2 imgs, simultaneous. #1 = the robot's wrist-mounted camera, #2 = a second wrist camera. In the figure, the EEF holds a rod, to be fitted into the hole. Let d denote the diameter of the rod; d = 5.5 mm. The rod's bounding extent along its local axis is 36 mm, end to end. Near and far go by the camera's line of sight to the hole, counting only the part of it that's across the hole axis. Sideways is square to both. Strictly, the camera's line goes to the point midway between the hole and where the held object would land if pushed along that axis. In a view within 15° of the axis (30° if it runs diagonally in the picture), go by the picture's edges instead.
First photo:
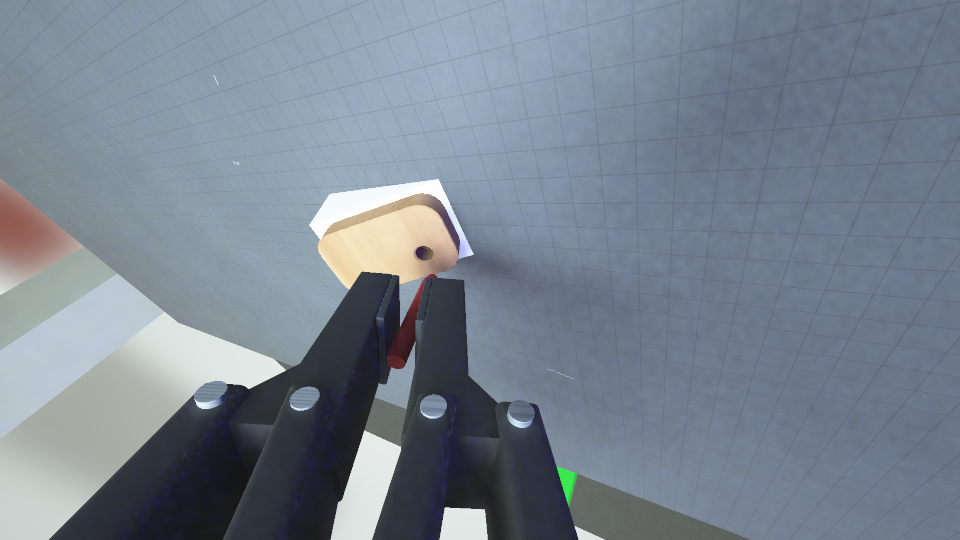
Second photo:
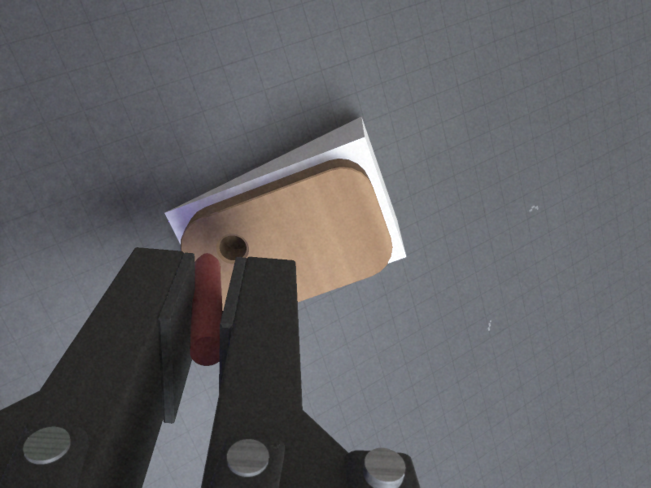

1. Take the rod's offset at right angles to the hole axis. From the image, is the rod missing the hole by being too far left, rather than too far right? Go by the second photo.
Yes

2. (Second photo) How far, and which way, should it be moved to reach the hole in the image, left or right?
4.6 mm right

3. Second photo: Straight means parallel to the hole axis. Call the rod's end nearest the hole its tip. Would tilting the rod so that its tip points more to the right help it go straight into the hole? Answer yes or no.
yes
